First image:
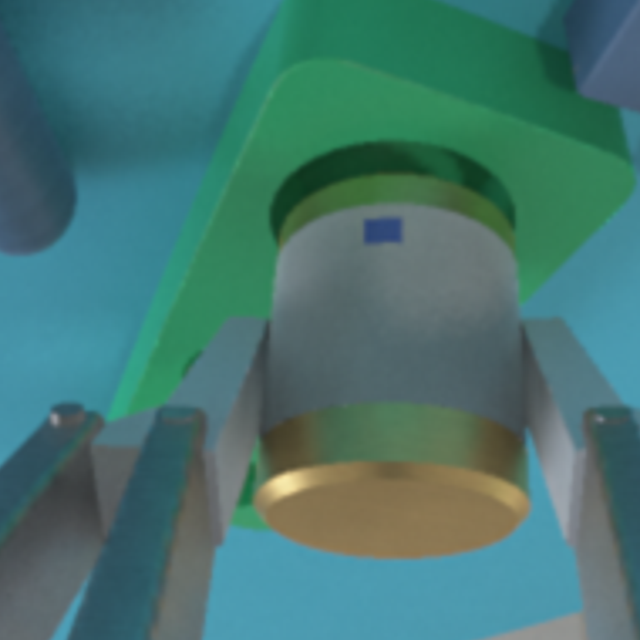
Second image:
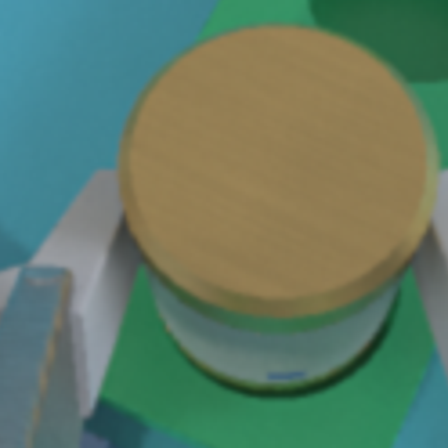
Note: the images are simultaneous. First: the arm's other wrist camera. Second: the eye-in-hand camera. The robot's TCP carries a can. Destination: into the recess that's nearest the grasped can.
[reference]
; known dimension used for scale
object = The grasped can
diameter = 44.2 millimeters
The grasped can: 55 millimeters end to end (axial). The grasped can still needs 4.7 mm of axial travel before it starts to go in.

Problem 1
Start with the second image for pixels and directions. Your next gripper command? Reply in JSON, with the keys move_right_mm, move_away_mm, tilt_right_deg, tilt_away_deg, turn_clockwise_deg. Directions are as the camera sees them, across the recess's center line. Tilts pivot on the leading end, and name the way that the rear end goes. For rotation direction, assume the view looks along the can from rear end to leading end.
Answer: {"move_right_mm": 1.0, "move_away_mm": 0.9, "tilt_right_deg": -1, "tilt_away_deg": -1, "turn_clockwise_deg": 0}
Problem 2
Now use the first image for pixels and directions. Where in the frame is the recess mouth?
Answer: (392, 225)
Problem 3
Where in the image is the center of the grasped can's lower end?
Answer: (397, 242)
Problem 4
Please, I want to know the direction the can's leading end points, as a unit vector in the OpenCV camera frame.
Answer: [0.01, -0.83, 0.56]
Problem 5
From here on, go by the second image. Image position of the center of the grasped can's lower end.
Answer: (272, 275)
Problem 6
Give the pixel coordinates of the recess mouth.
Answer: (277, 277)
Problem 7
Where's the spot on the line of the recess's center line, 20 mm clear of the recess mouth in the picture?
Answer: (278, 246)
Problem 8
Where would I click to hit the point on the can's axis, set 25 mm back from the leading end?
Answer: (274, 230)
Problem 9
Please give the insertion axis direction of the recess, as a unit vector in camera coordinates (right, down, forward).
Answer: [-0.01, 0.42, 0.91]
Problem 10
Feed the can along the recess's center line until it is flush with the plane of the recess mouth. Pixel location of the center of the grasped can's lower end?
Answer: (272, 282)
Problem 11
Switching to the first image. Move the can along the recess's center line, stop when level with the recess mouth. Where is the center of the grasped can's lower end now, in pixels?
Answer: (397, 222)
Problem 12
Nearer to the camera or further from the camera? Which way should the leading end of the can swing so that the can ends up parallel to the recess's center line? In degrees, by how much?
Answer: Further, 1°
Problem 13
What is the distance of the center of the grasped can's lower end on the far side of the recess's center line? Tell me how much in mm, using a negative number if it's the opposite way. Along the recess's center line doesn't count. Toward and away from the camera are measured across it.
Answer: -0.9
